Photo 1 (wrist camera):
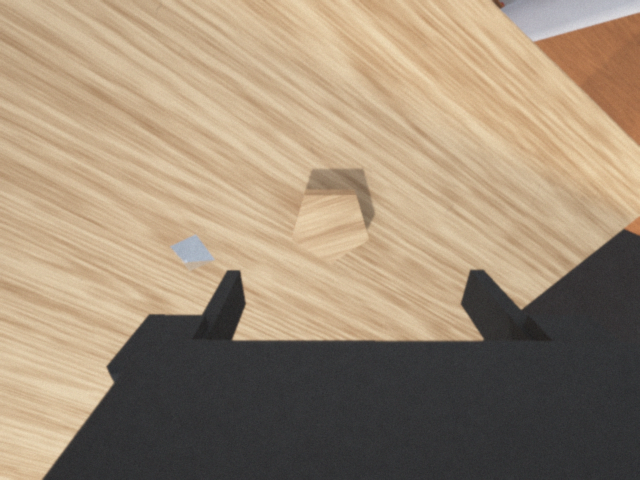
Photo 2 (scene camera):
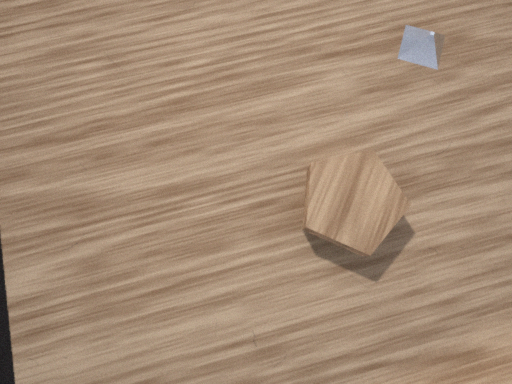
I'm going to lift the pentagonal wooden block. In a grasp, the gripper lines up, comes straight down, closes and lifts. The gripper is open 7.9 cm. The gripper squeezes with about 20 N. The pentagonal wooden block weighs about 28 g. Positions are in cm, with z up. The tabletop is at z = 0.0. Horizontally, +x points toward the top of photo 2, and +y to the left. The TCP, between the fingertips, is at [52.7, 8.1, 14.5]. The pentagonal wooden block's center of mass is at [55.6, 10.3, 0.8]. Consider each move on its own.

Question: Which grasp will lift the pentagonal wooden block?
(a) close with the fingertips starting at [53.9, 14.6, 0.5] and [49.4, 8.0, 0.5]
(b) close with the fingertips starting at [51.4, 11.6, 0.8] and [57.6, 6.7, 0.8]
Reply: (b)

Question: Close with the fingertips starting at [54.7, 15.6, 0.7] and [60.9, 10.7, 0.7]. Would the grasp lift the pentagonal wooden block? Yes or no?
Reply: No

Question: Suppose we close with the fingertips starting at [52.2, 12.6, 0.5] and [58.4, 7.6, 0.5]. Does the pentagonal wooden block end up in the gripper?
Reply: Yes

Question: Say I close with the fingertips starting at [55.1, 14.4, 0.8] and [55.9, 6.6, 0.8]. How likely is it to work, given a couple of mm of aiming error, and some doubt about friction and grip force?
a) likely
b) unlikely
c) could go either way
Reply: a

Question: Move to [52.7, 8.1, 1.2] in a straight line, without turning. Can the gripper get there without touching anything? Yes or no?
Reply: Yes

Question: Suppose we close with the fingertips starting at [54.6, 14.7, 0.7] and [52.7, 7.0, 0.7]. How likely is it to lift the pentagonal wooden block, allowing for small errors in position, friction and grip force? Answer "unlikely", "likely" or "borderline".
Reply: likely

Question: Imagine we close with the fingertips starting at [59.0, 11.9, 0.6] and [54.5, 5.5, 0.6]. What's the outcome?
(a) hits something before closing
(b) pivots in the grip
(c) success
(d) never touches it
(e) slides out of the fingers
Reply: c

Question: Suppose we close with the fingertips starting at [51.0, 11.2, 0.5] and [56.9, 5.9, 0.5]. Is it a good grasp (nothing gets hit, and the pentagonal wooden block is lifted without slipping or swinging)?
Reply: Yes
